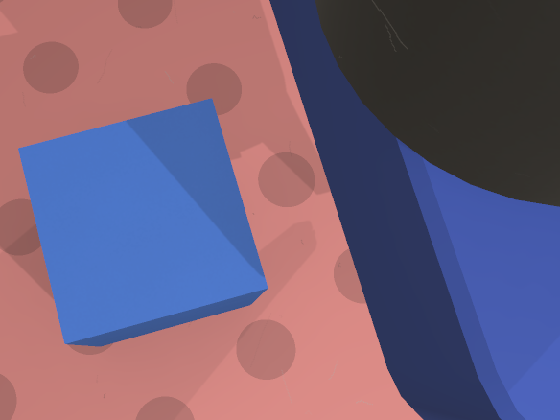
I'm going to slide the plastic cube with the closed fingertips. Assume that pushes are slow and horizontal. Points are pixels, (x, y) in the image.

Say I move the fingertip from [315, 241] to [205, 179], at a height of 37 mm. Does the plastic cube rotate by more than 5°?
Yes.
